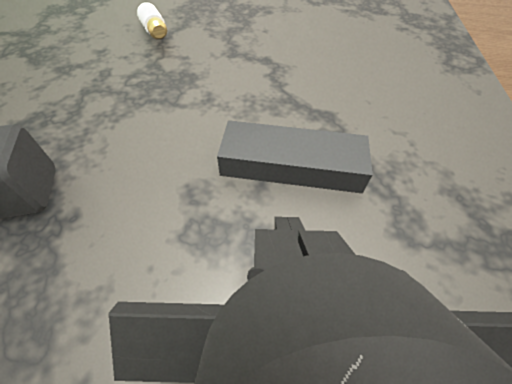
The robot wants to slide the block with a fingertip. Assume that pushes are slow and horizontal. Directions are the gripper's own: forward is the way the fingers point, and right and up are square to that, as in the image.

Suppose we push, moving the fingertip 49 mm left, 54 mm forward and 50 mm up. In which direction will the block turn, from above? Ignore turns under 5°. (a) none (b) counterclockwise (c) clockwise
c
